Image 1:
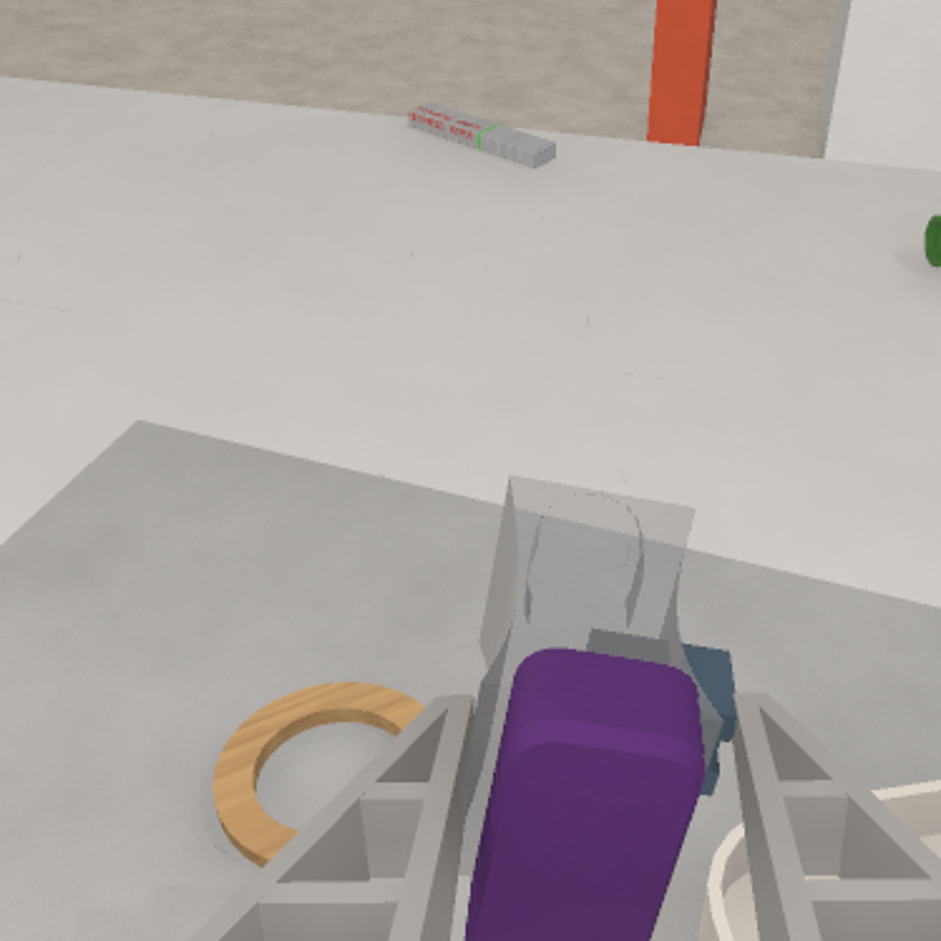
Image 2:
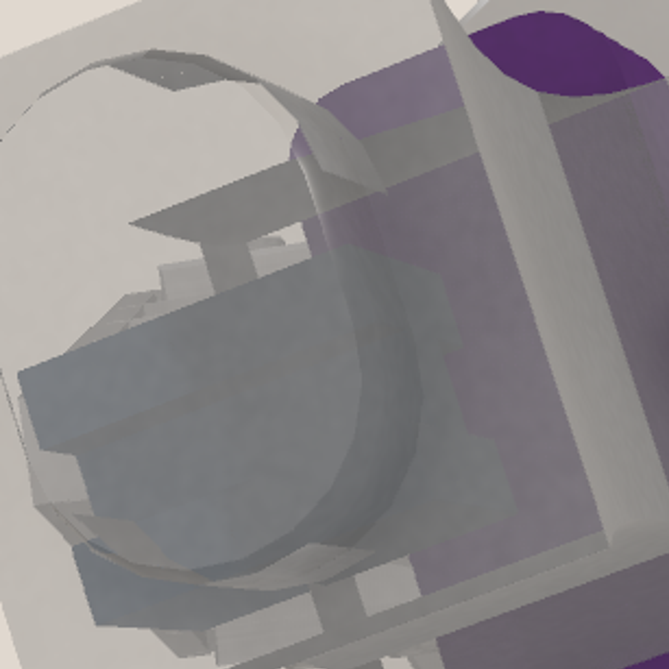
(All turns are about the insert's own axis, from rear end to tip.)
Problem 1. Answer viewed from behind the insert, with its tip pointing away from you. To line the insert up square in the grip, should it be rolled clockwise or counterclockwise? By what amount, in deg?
Counterclockwise, 12°
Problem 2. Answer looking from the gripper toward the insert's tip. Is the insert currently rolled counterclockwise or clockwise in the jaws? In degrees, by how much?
Clockwise, 12°
